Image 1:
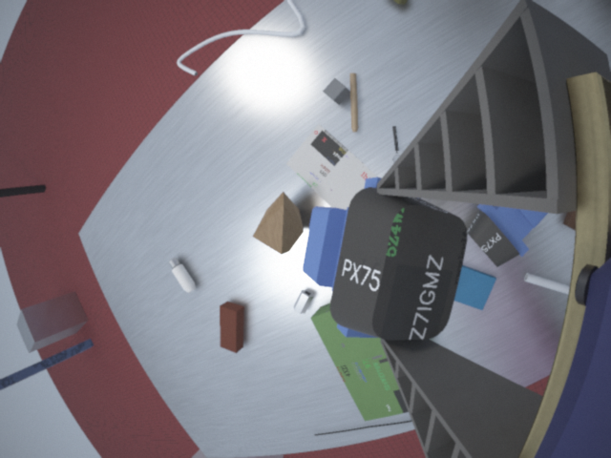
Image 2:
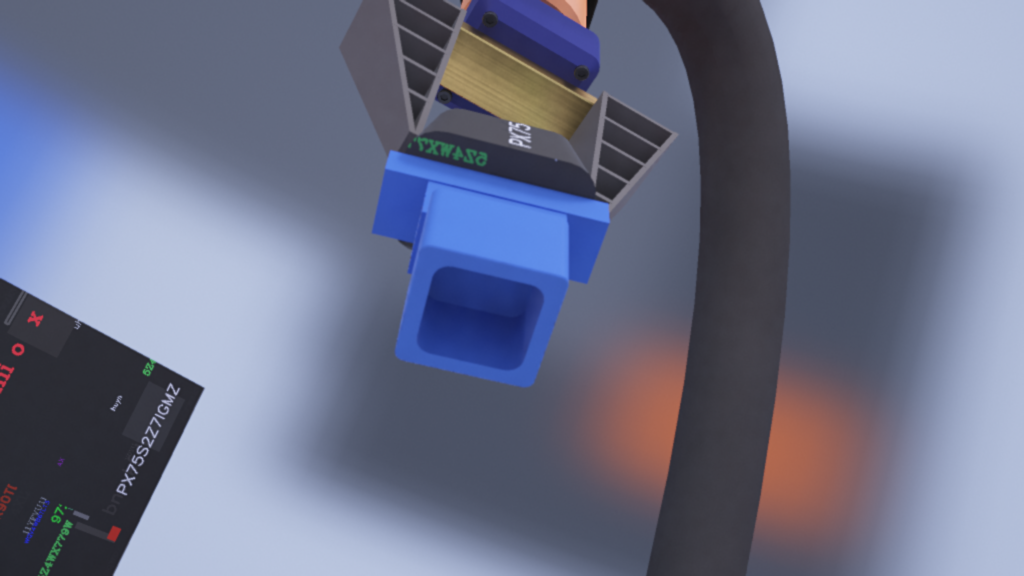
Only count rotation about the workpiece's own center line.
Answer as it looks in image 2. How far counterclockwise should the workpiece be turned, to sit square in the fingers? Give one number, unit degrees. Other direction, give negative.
-16

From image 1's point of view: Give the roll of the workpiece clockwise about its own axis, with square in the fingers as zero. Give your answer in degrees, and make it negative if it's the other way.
16
